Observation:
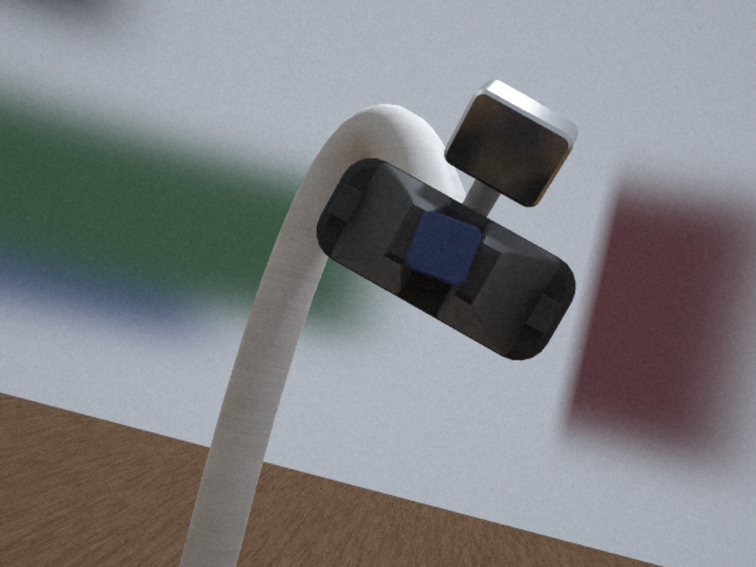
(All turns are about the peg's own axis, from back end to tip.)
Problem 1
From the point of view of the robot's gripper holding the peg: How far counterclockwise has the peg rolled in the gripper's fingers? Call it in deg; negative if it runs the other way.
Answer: -9
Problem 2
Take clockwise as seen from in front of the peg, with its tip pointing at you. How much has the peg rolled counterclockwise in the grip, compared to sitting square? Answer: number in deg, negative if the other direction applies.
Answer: +9
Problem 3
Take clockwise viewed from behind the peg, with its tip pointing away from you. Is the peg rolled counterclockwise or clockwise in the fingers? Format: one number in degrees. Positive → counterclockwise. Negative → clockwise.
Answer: -9
